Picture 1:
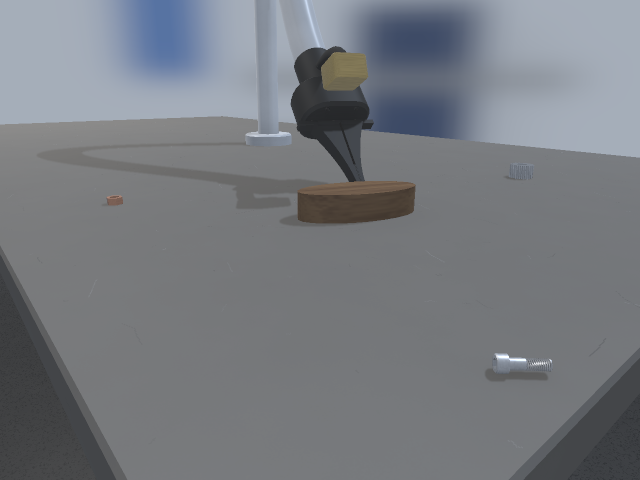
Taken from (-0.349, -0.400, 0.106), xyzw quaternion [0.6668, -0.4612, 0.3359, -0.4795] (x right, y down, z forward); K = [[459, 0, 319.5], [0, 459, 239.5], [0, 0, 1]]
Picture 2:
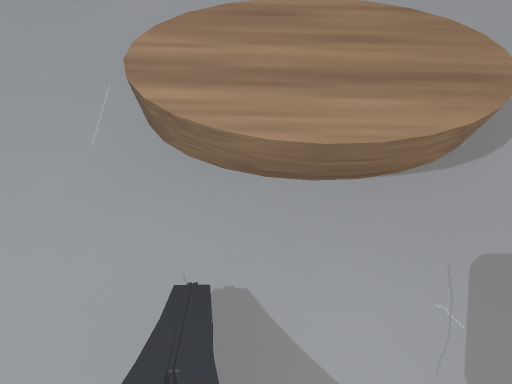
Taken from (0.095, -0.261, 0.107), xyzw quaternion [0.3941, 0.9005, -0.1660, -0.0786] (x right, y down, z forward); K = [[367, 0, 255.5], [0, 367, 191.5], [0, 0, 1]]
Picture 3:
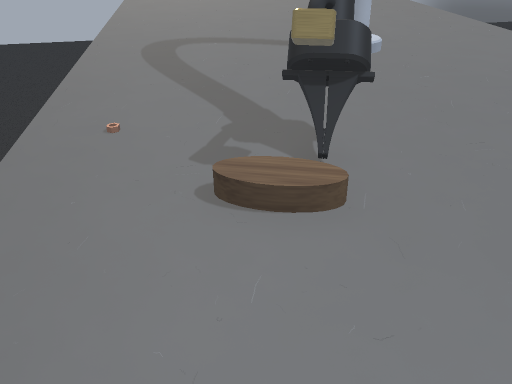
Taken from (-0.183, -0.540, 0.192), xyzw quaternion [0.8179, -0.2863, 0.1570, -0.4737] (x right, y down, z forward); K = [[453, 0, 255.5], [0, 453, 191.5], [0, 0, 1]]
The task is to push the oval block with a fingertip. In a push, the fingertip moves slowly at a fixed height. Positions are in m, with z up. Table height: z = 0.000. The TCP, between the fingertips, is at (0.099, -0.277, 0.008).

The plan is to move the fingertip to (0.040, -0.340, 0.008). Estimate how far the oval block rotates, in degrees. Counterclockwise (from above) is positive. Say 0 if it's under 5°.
-36

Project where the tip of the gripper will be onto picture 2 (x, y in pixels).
(192, 39)

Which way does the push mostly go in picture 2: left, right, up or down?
up
